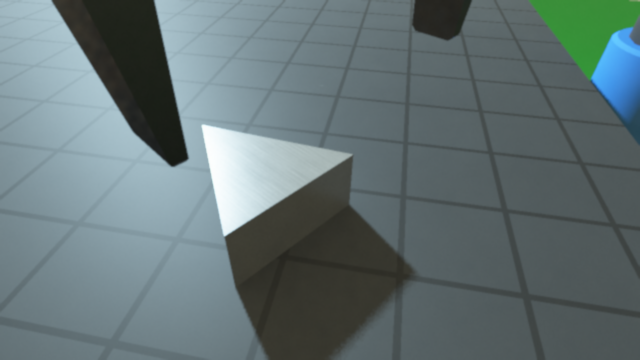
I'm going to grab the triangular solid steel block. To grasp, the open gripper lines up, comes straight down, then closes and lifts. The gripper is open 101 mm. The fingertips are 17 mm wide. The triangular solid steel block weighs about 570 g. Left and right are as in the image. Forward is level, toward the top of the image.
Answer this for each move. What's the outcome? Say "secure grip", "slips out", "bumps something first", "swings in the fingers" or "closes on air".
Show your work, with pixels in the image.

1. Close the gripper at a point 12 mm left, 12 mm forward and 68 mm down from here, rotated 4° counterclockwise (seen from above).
Open fingertips: [197, 290] and [370, 161]
Their height above the table: 17 mm
Way in: clear.
The fingers overlap it by 14 mm from their tips.
Width at the pads: 68 mm
Once gripped, the pads press on it head-on.
Weight: about 570 g
Center of mass: [263, 192], 21 mm horizontally from the middle of where it's gripped
The pads can hold that.
Answer: secure grip
